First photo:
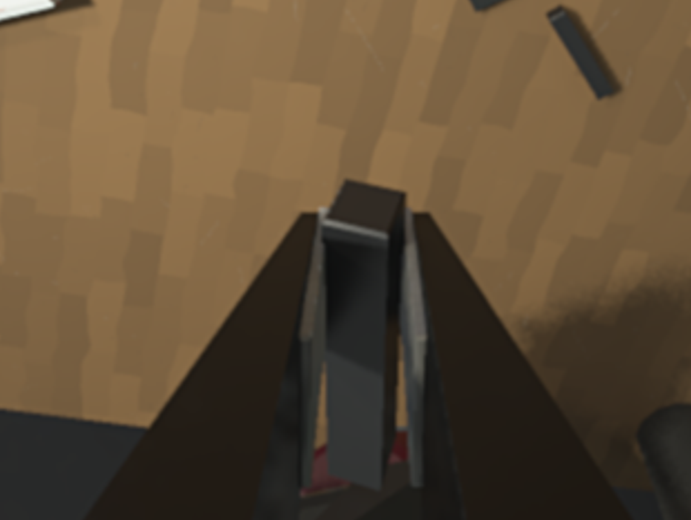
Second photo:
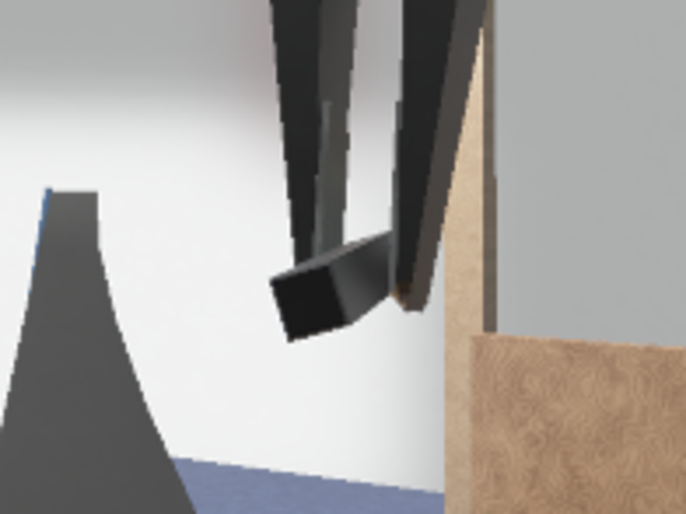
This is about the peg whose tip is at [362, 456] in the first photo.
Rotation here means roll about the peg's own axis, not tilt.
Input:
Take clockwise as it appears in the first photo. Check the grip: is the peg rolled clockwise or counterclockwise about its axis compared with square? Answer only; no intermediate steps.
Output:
clockwise

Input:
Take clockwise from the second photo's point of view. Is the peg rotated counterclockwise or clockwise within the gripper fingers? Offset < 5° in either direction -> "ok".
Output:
counterclockwise
